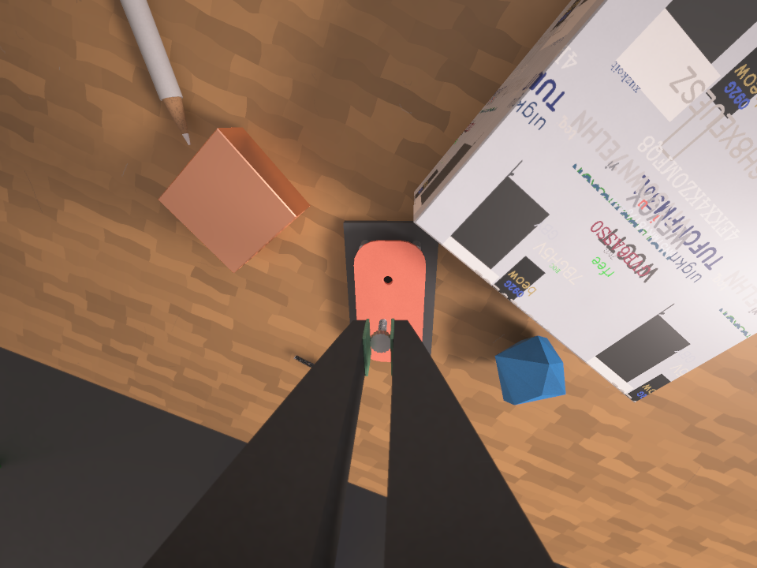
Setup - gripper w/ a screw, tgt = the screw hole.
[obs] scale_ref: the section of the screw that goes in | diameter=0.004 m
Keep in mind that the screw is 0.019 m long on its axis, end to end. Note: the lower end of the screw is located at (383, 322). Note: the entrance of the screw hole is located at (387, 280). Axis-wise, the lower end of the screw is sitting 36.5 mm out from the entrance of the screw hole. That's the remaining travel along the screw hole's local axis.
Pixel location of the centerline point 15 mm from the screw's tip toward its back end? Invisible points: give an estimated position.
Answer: (381, 338)

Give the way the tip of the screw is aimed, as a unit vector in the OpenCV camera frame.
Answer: [0.08, -0.37, 0.92]

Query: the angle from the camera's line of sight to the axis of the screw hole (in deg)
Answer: 25 degrees

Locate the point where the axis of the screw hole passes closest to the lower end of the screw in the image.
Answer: (382, 313)

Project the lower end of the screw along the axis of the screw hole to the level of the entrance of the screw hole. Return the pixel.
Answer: (388, 288)

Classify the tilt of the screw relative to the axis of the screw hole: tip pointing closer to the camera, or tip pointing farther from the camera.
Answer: farther

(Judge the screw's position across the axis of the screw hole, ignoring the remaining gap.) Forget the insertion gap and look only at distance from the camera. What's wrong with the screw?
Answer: Too far from the camera.

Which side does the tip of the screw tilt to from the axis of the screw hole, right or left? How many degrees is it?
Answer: left, 1 degree

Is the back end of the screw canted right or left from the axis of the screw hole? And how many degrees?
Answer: right, 1 degree
